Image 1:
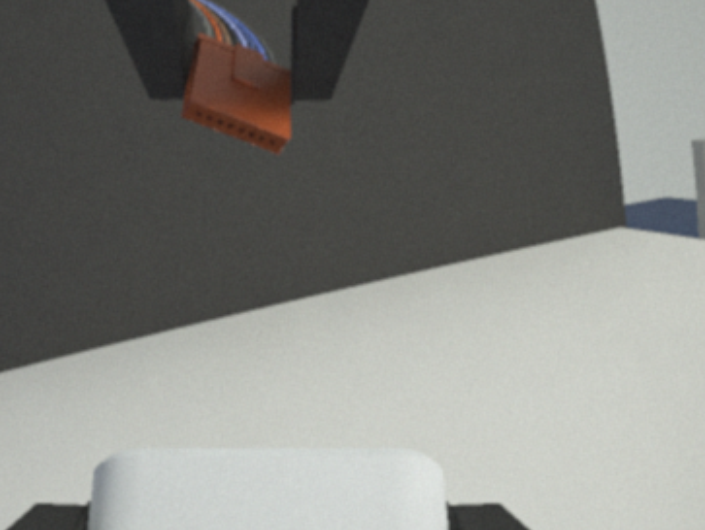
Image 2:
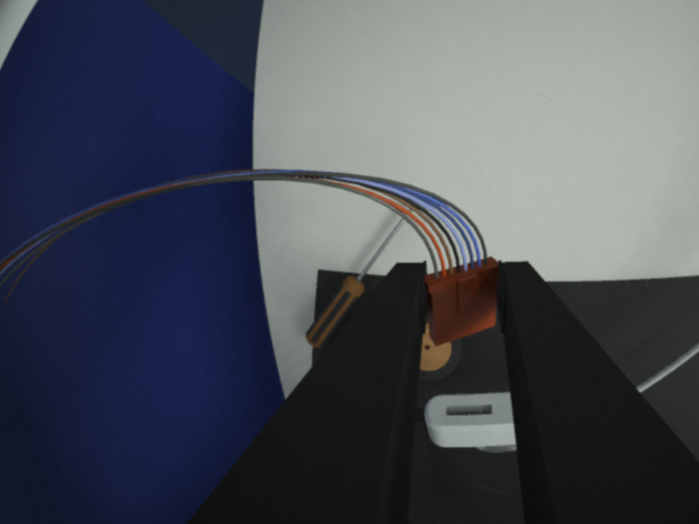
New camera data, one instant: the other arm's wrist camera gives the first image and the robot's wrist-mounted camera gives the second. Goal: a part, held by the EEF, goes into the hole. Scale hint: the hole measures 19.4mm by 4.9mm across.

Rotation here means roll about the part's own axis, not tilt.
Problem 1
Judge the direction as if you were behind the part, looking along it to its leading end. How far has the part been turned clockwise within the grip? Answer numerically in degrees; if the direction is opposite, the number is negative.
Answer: -27
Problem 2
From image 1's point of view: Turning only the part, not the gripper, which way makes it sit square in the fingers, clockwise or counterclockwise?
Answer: Counterclockwise
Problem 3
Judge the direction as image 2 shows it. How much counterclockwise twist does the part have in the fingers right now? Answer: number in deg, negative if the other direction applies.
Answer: 27
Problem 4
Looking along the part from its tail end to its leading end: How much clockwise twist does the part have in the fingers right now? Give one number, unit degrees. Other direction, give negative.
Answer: -27
